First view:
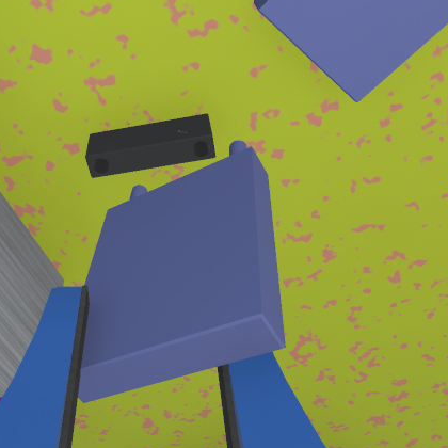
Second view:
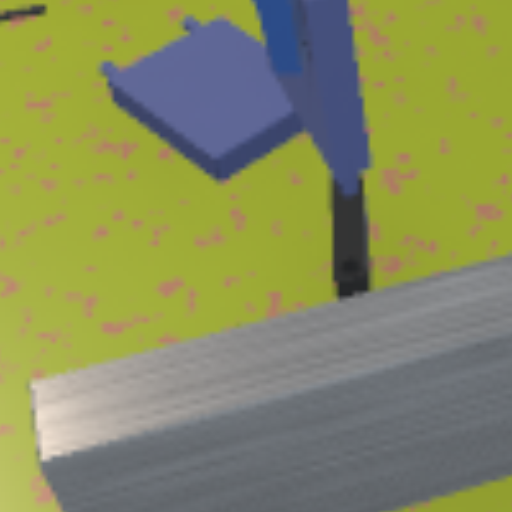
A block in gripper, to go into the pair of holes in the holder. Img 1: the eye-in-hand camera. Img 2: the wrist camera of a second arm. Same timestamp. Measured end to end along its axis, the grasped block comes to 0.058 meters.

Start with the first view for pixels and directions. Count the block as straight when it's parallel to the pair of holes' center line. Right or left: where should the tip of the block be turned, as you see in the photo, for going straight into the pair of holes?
left
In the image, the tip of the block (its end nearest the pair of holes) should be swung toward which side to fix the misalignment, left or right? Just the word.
left
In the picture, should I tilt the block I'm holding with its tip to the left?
Yes
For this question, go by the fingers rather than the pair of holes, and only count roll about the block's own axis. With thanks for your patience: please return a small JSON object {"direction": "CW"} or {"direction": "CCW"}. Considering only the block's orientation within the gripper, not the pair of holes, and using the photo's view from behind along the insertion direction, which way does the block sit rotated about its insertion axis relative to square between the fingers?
{"direction": "CCW"}
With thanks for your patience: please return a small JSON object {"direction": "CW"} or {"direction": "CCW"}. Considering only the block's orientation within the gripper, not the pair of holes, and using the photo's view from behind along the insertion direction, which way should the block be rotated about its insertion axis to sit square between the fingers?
{"direction": "CW"}
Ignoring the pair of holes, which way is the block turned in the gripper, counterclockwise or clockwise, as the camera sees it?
It's turned counterclockwise in the gripper.
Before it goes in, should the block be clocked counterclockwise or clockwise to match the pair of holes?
clockwise
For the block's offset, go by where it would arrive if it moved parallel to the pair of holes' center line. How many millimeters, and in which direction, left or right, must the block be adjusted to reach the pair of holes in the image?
9.2 mm, left
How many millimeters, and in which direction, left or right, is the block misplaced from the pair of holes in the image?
9.2 mm, right
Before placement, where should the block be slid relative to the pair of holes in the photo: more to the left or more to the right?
It should be slid more to the left.
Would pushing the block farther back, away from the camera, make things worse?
No
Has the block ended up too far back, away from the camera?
No
